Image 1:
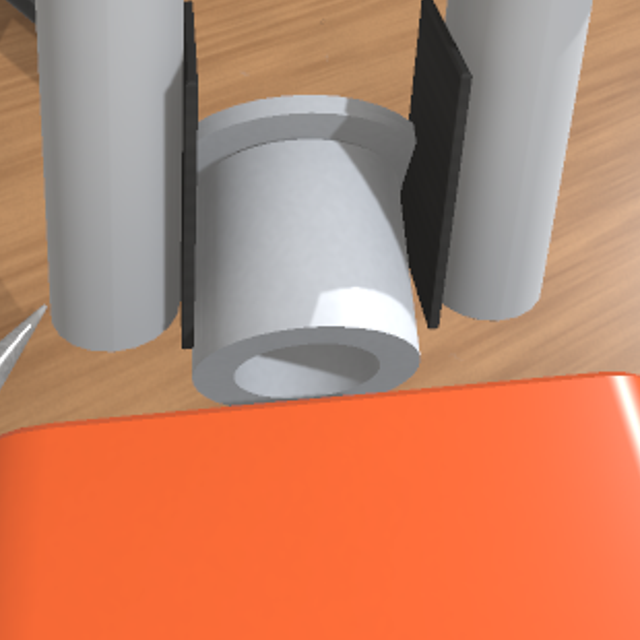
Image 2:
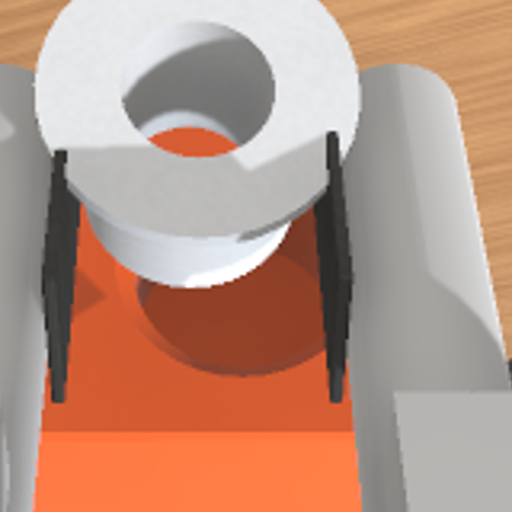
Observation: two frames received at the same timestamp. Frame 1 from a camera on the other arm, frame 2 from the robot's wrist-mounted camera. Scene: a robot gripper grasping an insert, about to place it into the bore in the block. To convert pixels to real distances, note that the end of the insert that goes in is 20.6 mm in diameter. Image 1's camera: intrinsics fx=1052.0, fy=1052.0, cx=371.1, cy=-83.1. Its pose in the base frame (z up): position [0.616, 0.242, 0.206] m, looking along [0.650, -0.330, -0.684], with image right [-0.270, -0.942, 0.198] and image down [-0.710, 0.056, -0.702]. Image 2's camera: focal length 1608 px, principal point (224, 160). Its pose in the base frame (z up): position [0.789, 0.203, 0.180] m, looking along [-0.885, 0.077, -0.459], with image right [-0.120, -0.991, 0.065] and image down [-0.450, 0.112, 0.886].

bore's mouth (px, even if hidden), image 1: (387, 496)
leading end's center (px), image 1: (307, 372)
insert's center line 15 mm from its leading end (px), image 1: (299, 218)
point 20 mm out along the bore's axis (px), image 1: (353, 276)
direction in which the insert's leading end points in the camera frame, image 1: [0.10, 0.73, -0.67]
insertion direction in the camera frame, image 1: [0.15, 0.65, -0.75]
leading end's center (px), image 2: (189, 187)
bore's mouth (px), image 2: (240, 261)
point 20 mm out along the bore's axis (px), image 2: (245, 156)
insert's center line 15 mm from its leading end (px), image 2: (195, 117)
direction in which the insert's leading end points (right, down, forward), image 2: [-0.06, 0.43, 0.90]
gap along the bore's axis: 12 mm
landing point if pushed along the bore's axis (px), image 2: (189, 247)
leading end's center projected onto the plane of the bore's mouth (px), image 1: (322, 511)

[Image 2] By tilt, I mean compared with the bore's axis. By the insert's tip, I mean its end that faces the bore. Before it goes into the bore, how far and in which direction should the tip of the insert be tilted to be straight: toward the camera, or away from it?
7° toward the camera

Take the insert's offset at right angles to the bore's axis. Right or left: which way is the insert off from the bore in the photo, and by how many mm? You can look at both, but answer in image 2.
Left, 5 mm

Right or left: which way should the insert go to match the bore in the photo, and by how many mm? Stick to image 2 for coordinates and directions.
Right, 5 mm

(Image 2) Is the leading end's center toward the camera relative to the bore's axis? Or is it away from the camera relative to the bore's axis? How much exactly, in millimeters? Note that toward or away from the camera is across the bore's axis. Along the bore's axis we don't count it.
away, 2 mm
